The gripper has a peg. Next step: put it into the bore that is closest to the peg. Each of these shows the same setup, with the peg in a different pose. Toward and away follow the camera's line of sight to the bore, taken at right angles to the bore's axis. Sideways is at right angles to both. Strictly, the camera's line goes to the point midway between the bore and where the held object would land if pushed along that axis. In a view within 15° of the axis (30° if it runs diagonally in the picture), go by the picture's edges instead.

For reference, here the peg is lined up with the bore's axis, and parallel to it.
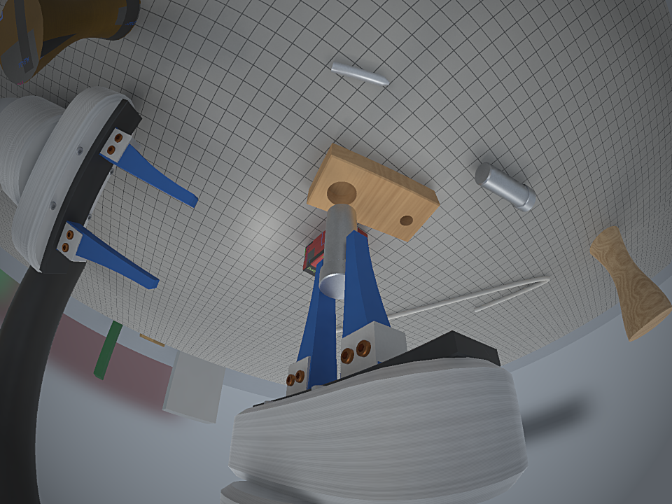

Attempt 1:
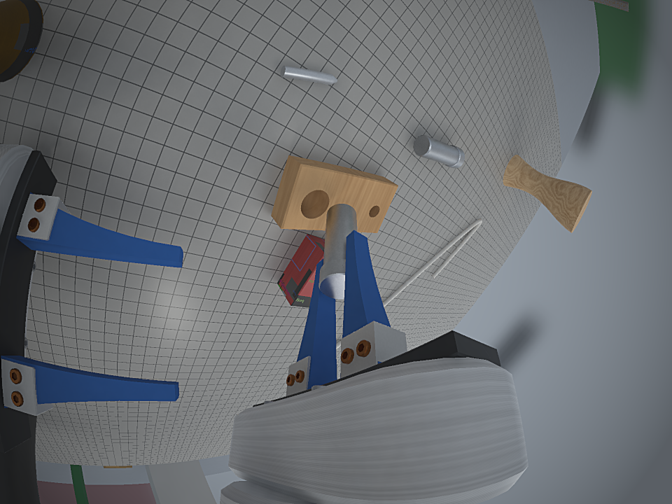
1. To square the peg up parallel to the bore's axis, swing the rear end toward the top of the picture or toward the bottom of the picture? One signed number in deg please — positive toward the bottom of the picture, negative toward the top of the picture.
-29
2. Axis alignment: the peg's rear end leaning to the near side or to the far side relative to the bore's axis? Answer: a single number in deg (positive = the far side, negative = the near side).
-16
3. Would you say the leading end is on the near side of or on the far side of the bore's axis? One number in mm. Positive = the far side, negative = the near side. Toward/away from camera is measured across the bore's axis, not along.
9
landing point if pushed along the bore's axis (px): [329, 204]

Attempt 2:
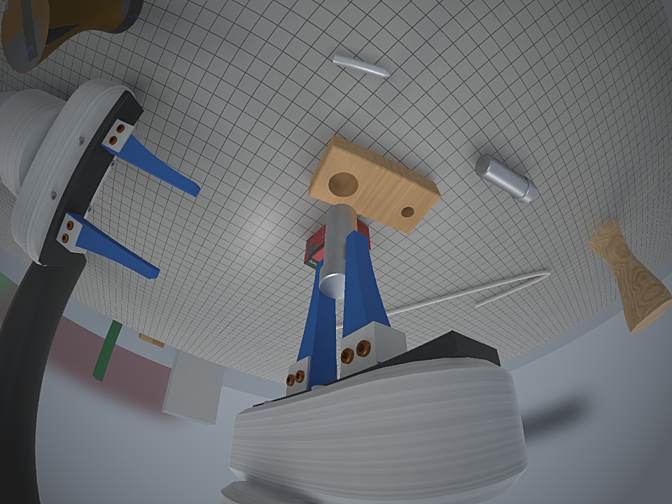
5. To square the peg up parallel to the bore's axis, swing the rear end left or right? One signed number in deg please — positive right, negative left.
0
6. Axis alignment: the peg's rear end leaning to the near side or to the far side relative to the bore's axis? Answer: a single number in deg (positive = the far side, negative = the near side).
0
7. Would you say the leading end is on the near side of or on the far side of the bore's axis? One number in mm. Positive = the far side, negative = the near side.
4
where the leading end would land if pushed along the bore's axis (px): [341, 190]

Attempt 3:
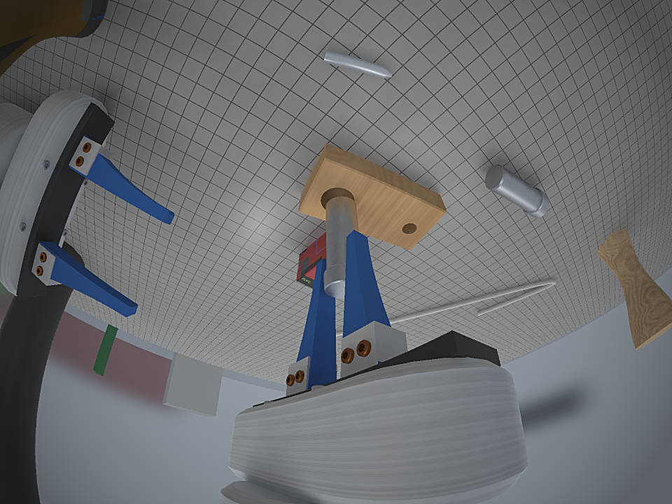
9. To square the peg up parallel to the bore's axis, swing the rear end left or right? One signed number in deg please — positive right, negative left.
-2
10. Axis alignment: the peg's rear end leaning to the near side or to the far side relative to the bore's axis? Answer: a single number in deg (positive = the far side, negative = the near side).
8
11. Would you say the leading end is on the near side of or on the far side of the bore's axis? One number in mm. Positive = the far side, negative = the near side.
2
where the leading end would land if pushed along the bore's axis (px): [340, 203]

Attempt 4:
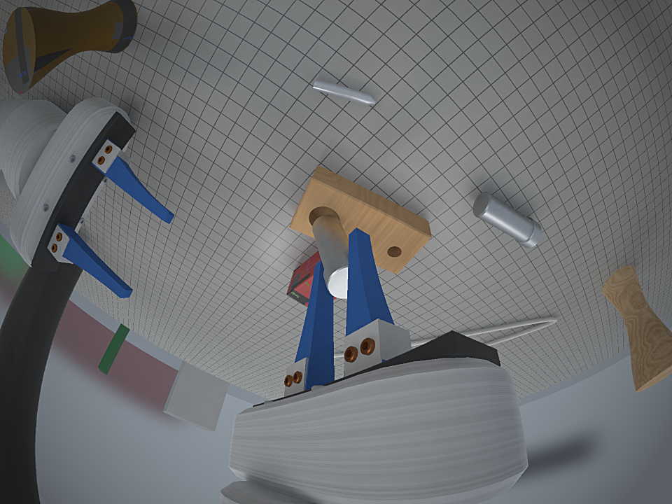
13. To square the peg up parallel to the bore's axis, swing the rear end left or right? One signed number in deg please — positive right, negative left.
-18
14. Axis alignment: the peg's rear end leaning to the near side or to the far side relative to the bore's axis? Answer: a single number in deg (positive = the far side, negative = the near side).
-12
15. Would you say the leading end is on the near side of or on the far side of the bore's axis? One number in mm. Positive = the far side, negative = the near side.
2
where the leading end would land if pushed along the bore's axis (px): [327, 222]

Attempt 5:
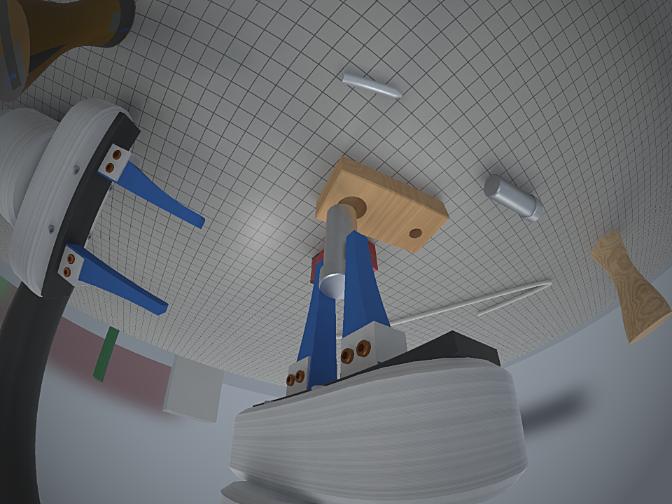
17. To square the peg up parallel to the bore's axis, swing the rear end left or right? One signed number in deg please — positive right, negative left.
1
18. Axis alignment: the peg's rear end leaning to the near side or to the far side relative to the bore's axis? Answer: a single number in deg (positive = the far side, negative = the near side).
-1
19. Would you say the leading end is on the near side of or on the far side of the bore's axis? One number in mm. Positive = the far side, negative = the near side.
-5
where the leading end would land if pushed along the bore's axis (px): [341, 202]

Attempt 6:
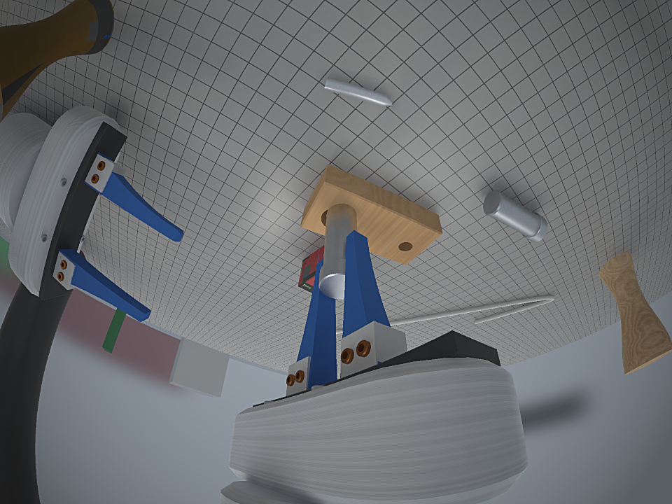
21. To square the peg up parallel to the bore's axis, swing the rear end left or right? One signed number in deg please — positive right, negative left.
-3
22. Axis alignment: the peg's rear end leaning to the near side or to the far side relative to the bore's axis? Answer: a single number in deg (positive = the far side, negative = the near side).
-5
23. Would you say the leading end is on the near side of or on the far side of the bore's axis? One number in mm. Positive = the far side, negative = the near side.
-6
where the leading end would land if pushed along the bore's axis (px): [341, 213]

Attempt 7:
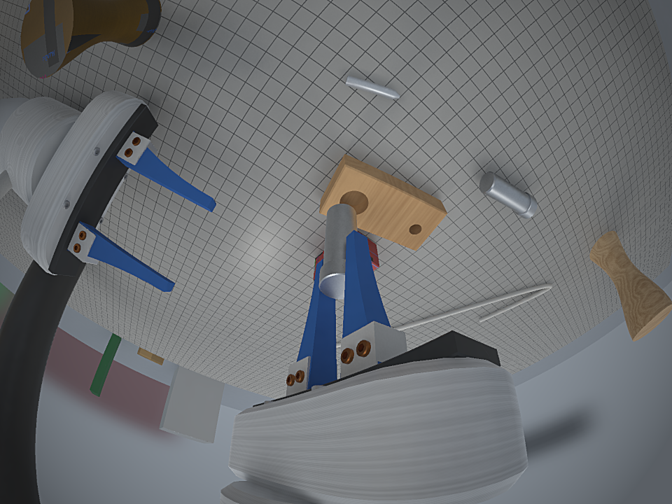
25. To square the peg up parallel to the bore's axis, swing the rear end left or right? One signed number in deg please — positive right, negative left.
1
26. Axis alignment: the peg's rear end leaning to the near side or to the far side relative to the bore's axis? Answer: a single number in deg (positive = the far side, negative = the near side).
4
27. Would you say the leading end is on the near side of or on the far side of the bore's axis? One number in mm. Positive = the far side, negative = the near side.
-7
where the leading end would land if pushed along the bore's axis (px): [341, 194]
